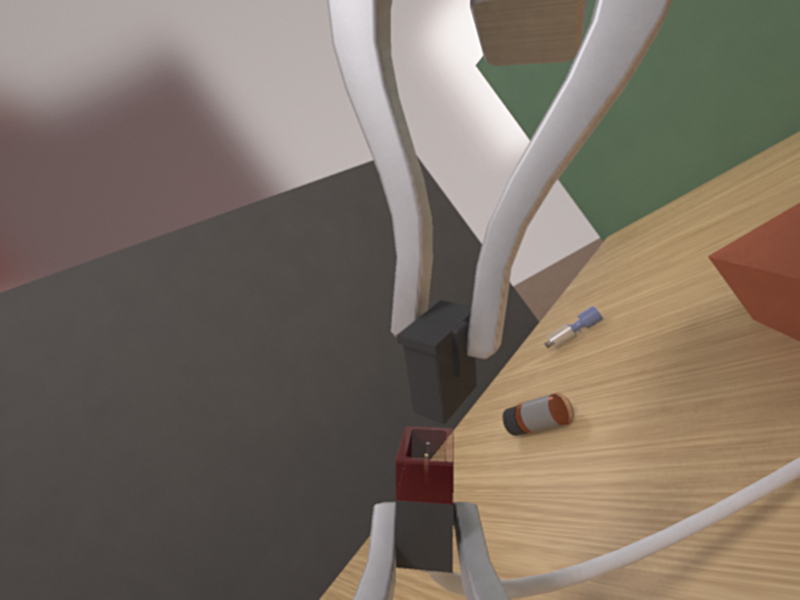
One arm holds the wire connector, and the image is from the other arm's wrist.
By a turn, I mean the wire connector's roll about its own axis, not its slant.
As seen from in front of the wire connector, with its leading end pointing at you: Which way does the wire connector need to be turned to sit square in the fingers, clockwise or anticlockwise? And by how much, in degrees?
Clockwise, 13.6°
